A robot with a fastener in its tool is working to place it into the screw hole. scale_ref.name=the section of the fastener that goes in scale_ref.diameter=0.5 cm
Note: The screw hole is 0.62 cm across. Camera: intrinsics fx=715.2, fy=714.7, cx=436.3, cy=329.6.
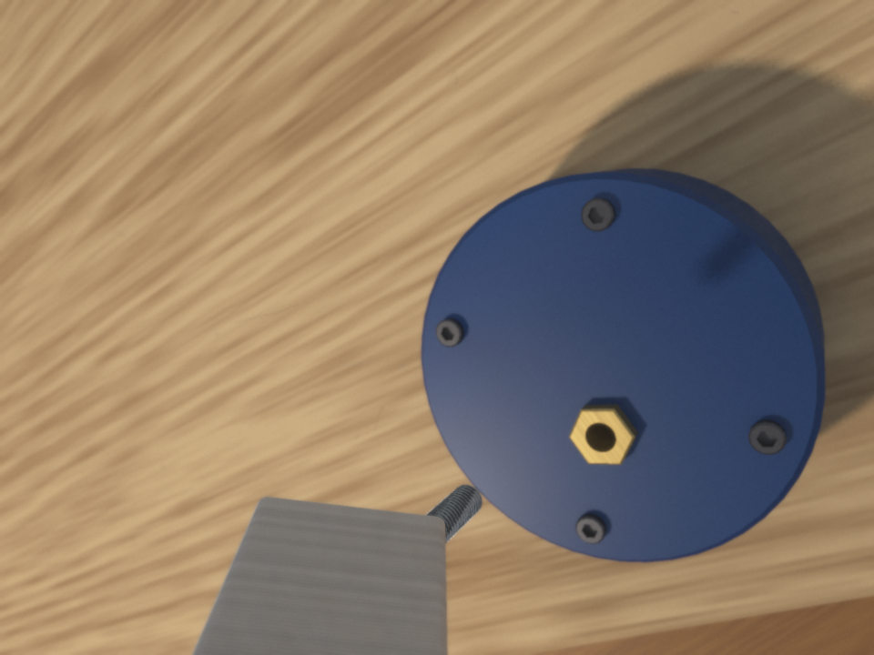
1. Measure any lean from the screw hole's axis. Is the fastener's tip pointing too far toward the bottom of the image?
Yes
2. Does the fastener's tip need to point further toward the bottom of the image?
No
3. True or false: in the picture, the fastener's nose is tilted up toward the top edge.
False
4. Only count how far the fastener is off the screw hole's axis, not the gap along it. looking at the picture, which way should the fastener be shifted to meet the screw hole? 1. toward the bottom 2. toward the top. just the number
1
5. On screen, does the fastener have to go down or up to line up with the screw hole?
Down
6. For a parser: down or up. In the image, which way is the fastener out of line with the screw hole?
up
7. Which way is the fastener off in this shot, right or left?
It's off to the left.
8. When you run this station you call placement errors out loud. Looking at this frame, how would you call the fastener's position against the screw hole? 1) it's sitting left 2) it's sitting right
1
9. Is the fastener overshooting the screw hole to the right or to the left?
left
